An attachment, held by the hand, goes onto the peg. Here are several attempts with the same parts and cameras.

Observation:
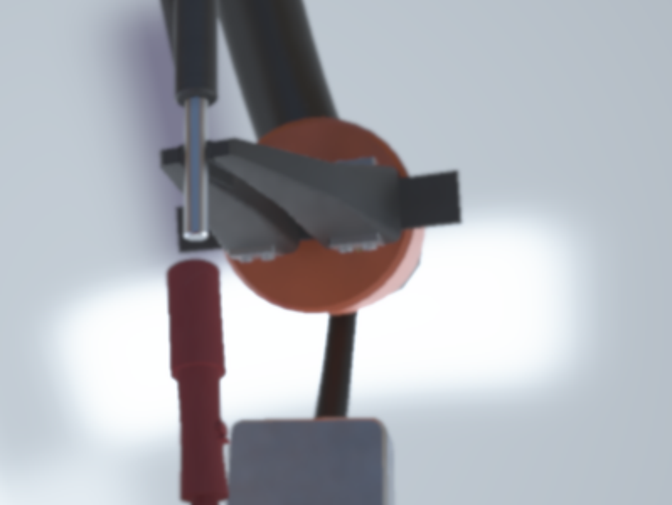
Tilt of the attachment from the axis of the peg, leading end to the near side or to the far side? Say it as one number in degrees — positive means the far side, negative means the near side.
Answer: 16.6
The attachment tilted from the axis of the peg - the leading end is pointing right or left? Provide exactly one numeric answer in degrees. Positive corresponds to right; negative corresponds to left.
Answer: -2.5
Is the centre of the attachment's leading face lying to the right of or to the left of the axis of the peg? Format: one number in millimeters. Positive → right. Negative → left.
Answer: -0.7
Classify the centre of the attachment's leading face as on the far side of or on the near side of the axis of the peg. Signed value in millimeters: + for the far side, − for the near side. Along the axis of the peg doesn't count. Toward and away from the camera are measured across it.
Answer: -3.9
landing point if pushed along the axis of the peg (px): (193, 231)
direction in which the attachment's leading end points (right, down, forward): [-0.02, -0.89, 0.45]
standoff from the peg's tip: 8.9 mm

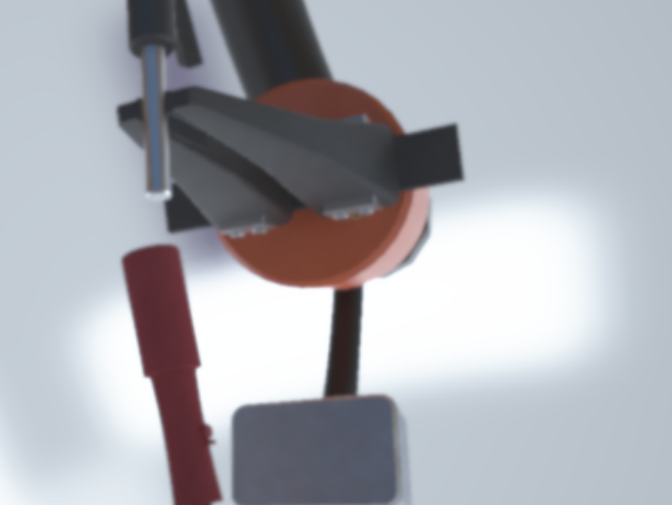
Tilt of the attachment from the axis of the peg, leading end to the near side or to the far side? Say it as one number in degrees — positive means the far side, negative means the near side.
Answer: 0.4
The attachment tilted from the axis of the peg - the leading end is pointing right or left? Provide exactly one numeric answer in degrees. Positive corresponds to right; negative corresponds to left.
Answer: -8.3
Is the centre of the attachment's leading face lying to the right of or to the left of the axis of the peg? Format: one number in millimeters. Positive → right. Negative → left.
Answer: -2.2
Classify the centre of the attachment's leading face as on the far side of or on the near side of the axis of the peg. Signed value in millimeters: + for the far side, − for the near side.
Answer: -2.4
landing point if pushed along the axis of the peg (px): (147, 193)
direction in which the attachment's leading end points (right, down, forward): [-0.18, -0.96, 0.19]
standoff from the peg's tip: 12.2 mm

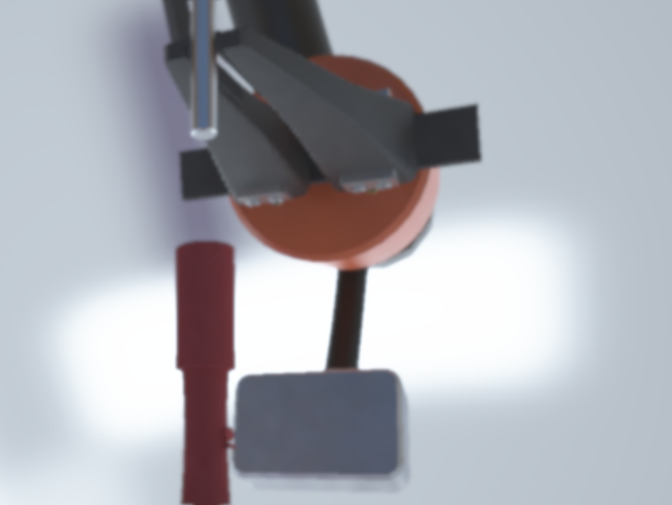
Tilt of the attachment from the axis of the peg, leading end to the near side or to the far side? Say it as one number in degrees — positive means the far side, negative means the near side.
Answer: 0.0
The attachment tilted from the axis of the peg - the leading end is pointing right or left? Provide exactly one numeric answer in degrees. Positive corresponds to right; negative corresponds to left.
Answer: 0.0
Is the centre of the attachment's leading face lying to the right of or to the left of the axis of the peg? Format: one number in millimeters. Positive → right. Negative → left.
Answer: 0.1
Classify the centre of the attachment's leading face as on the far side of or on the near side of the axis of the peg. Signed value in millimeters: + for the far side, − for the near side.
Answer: -1.8
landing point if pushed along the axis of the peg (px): (204, 131)
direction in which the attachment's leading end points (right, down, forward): [0.01, -0.98, 0.18]
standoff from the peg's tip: 24.0 mm

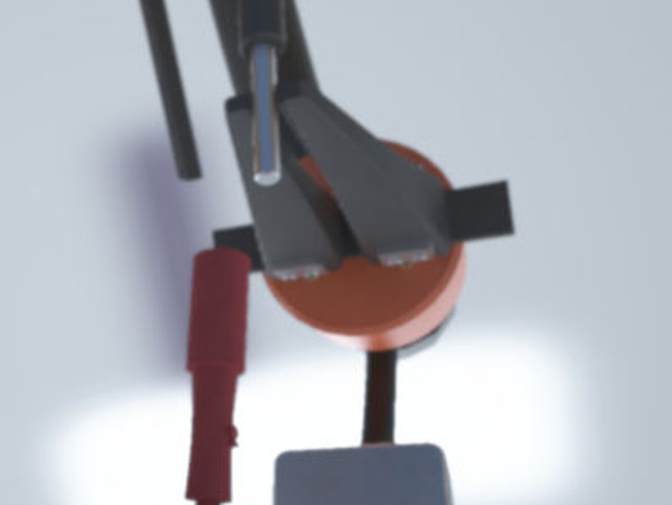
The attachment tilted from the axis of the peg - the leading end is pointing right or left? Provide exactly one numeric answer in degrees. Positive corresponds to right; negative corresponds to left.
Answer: 3.8
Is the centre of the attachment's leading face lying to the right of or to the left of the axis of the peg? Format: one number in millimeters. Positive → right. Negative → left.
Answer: -9.8
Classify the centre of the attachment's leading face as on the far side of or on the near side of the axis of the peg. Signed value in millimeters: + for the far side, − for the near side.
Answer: 2.2
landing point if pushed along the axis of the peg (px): (220, 187)
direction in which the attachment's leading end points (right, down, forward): [0.08, -0.94, 0.32]
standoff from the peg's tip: 16.3 mm

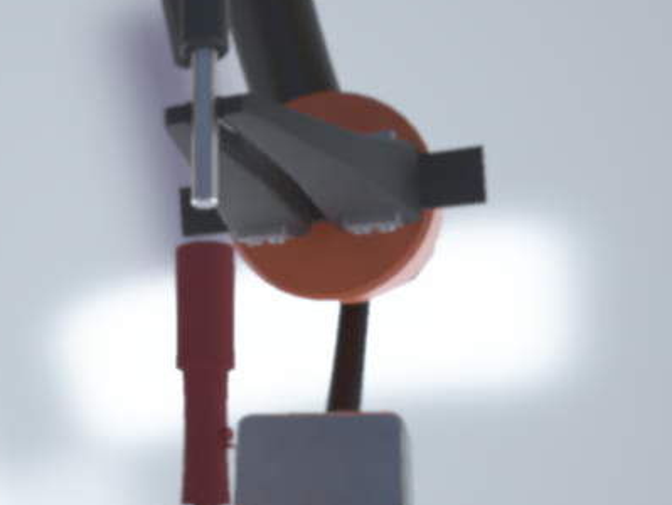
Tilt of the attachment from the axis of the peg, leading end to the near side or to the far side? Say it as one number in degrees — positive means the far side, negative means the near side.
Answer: 0.0
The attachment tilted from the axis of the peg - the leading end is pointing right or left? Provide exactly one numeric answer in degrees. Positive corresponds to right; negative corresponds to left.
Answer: 0.0
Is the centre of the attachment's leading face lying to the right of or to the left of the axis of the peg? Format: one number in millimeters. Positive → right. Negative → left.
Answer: 0.0
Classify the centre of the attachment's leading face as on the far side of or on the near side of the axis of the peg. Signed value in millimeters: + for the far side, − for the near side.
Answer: 0.0
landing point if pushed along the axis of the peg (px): (205, 204)
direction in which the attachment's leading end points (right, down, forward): [0.01, -0.98, 0.18]
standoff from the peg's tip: 8.9 mm

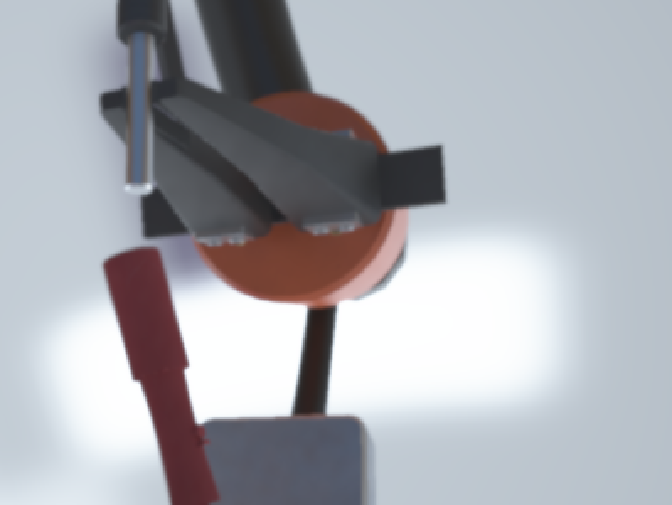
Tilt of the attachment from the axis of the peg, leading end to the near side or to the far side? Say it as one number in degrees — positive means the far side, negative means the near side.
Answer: -0.8
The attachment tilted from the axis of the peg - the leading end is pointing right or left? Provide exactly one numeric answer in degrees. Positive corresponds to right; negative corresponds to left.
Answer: -15.1
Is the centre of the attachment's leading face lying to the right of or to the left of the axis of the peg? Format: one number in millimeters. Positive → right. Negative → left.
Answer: -1.4
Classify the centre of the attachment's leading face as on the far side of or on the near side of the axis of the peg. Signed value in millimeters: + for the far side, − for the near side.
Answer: 4.9
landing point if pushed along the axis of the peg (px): (131, 199)
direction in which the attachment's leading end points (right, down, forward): [-0.25, -0.95, 0.18]
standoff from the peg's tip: 11.6 mm

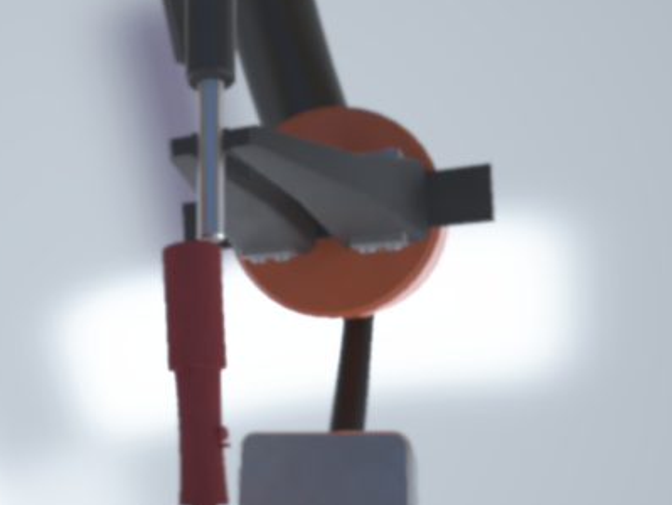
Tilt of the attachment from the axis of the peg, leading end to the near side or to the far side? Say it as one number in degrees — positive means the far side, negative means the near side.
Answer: -0.3
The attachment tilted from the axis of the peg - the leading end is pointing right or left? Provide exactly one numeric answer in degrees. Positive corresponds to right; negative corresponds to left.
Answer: -2.8
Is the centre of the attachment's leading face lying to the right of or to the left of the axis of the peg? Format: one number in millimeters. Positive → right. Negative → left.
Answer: -3.8
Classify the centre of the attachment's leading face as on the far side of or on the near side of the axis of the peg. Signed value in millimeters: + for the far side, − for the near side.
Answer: 1.2
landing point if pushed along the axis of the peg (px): (191, 241)
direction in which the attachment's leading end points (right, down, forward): [-0.04, -0.98, 0.17]
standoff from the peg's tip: 1.3 mm

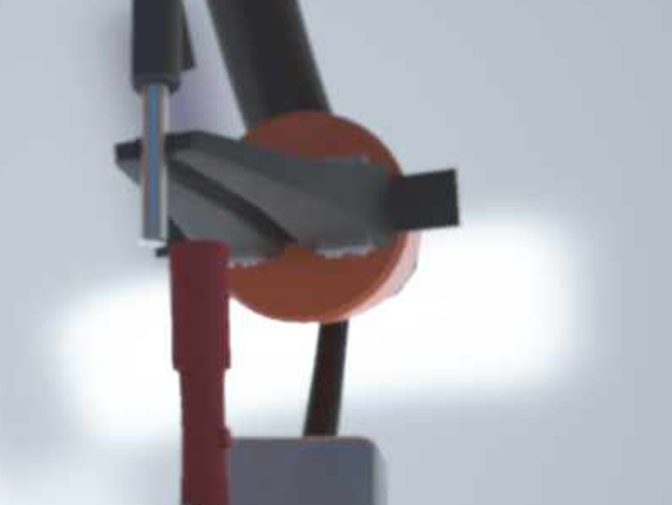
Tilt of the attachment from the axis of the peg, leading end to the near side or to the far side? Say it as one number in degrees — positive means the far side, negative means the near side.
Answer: -1.5
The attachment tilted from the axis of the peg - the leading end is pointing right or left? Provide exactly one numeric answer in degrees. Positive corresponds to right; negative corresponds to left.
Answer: -1.4
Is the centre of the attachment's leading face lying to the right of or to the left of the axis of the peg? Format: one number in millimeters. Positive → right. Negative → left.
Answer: 8.5
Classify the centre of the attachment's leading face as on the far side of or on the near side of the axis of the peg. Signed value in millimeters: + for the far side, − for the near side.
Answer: 0.9
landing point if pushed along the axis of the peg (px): (198, 245)
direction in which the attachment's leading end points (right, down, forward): [-0.01, -0.99, 0.16]
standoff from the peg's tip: 0.3 mm
